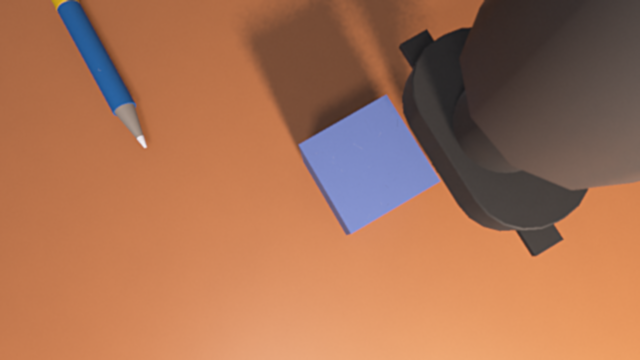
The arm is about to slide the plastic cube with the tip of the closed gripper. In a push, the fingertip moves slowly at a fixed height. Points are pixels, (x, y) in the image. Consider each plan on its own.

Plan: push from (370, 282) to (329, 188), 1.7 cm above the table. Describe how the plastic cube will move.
It slides, and turns clockwise by about 35° (seen from above).

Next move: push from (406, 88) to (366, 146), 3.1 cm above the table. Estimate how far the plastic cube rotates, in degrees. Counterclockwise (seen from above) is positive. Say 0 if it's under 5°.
8

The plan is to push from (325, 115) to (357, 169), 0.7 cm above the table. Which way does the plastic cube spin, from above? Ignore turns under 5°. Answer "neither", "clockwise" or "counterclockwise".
neither
